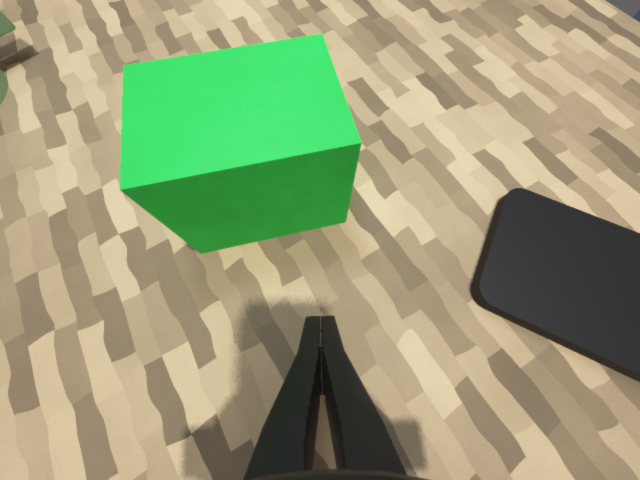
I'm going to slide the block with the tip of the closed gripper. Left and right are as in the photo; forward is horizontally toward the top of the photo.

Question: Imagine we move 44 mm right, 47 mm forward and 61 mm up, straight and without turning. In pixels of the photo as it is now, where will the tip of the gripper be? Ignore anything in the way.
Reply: [466, 164]

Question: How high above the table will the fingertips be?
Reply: 72 mm

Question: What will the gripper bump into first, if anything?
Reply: Nothing

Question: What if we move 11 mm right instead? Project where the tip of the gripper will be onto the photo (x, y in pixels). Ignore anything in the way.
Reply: [346, 337]
